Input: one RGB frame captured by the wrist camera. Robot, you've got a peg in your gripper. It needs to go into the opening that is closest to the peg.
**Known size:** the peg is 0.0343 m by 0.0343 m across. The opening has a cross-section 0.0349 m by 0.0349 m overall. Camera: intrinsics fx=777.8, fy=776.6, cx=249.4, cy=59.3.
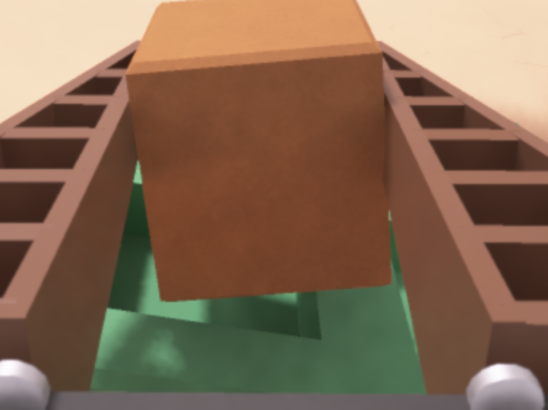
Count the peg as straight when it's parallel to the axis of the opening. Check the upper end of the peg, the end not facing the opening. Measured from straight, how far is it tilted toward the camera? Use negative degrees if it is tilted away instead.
-3°
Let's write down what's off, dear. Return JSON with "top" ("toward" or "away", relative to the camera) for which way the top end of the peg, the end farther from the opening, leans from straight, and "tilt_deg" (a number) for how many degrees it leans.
{"top": "away", "tilt_deg": 3}
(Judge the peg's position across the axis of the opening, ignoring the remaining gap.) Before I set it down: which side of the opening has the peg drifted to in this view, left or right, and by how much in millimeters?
Right, 8.9 millimeters
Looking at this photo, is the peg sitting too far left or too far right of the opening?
It's sitting too far right.
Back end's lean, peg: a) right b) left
b
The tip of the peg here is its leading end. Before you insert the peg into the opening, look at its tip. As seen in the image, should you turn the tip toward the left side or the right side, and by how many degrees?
The left side, 17 degrees
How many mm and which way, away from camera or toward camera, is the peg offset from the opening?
2.3 mm toward the camera.
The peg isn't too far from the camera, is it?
No, it isn't.
